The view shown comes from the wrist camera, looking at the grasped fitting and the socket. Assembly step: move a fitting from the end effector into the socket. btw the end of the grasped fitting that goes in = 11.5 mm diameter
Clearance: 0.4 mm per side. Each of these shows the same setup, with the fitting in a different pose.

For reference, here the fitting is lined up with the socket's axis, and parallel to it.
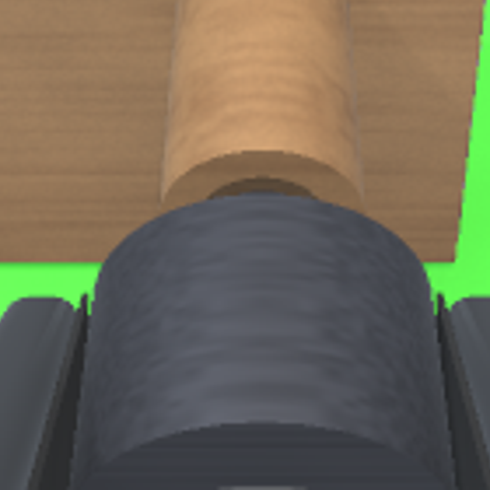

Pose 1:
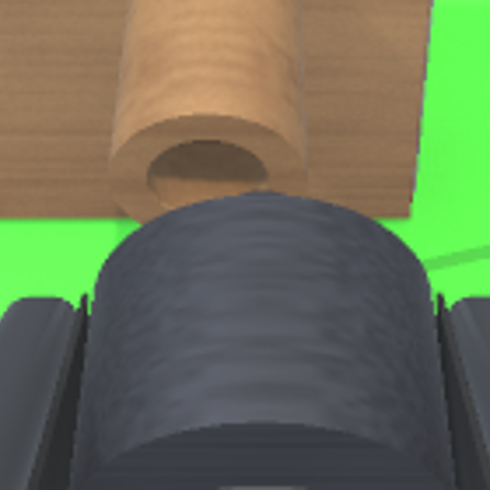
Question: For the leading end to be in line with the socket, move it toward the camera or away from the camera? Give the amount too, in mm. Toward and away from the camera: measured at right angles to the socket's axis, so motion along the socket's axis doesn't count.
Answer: 1.1 mm away

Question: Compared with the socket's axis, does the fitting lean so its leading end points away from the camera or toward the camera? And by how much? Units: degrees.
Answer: 2 deg away

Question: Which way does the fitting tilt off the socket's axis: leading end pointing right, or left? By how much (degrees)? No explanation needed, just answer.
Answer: 0 deg
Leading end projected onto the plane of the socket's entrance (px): (262, 174)

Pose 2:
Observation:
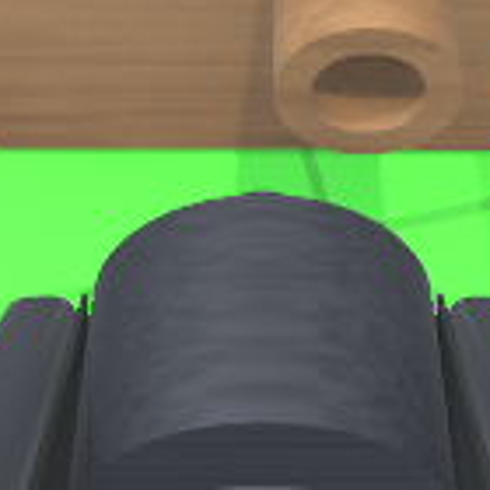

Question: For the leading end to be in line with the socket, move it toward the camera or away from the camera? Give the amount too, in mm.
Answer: 0.9 mm toward

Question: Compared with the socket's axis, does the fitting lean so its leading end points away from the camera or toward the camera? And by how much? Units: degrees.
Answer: 3 deg away

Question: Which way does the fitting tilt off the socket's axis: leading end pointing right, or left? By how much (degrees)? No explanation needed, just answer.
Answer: 0 deg
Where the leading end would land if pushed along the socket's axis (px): (263, 102)

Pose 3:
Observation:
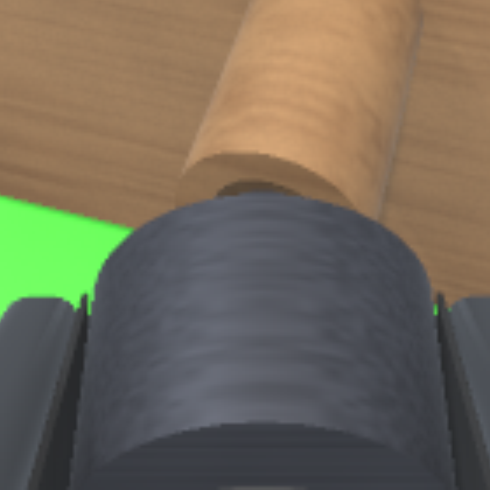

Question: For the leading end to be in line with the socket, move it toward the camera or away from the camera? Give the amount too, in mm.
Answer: 2.4 mm away

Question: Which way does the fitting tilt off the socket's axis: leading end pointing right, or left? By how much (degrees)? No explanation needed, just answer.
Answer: 15 deg left
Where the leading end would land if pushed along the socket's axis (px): (267, 207)

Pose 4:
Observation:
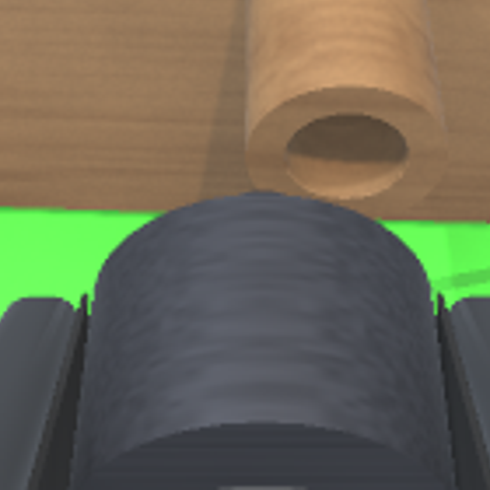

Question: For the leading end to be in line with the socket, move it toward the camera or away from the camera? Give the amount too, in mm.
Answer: 3.1 mm toward

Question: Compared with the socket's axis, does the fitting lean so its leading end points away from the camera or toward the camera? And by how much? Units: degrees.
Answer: 0 deg

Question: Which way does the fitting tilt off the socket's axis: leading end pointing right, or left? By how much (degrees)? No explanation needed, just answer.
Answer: 0 deg
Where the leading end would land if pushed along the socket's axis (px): (262, 179)

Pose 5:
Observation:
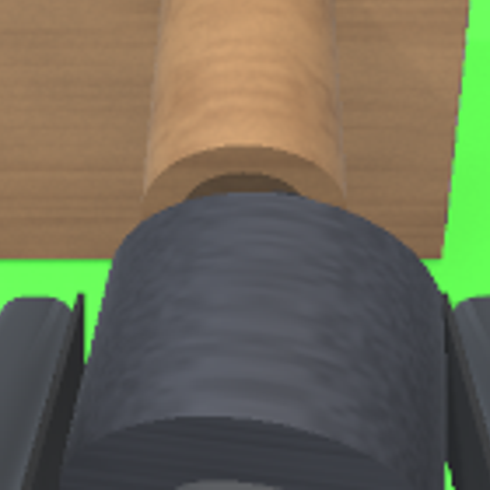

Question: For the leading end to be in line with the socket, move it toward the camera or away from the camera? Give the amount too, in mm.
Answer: 0.2 mm toward

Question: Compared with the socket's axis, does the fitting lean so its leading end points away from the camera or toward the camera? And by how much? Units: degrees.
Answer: 0 deg

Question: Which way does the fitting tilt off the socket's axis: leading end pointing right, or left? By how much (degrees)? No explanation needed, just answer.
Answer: 7 deg right
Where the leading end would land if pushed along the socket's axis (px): (284, 216)

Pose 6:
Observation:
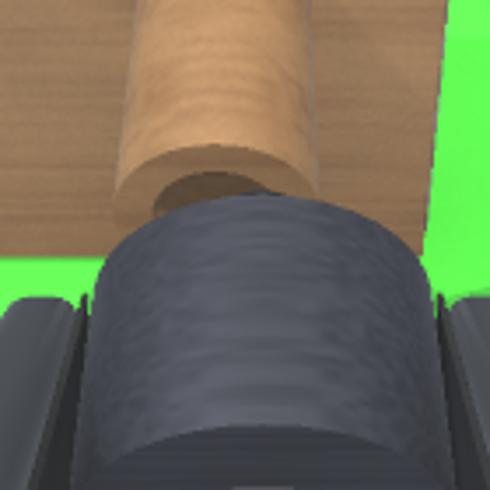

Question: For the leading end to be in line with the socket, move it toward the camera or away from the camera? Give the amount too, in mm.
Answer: 0.3 mm toward

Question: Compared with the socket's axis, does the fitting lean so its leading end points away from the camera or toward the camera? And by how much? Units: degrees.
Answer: 0 deg

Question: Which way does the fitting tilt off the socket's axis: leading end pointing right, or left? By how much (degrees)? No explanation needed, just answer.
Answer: 0 deg
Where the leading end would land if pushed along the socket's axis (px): (262, 216)

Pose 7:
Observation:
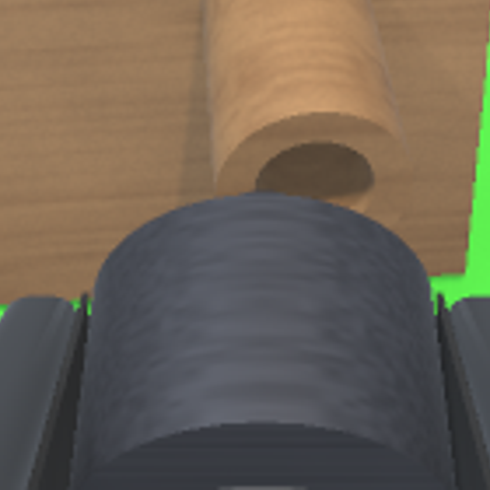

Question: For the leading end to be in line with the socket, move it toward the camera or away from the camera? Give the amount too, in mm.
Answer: 1.2 mm away

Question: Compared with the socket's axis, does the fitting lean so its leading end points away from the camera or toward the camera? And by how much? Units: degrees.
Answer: 5 deg toward

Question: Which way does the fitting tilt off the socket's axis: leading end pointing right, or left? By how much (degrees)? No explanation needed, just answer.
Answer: 6 deg right
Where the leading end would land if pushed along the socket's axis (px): (258, 188)
